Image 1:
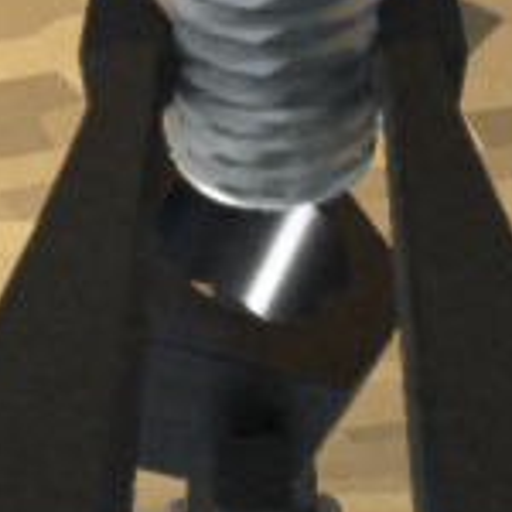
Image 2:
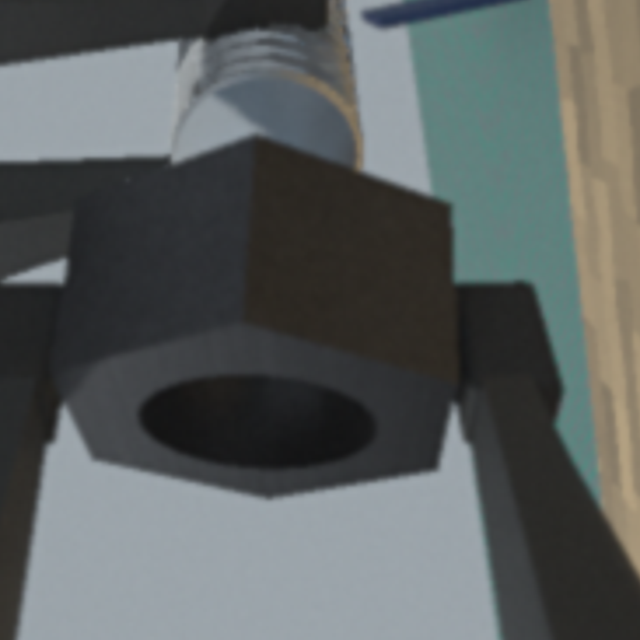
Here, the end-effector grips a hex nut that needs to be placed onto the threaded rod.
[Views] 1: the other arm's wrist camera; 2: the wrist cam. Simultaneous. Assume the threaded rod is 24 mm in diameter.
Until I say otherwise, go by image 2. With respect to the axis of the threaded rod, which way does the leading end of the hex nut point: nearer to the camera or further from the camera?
nearer

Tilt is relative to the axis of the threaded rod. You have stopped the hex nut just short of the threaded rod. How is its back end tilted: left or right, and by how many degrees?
Left, 4°

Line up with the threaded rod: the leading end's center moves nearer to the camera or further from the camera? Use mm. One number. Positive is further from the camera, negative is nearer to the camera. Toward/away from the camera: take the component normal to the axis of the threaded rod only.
-2.1
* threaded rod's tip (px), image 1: (273, 139)
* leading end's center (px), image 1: (256, 241)
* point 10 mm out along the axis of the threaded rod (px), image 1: (273, 204)
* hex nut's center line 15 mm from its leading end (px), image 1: (214, 324)
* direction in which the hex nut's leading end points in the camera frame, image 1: [0.36, -0.79, -0.49]
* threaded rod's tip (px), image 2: (266, 159)
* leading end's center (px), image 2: (267, 255)
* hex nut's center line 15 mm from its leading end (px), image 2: (260, 378)
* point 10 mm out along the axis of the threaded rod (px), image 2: (267, 207)
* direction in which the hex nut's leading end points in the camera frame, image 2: [0.06, -0.88, 0.46]
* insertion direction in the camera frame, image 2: [0.00, -0.66, 0.75]
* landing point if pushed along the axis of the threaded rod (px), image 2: (266, 174)
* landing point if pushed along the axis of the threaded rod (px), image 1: (254, 140)

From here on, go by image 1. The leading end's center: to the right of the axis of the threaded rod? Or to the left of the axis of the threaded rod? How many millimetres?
left, 2.1 mm

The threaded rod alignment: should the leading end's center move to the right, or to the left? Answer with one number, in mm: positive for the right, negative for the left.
2.1

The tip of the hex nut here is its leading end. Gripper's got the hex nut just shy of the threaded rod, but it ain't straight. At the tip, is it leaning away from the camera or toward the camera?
Away

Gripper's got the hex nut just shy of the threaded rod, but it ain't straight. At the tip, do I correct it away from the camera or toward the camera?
Toward
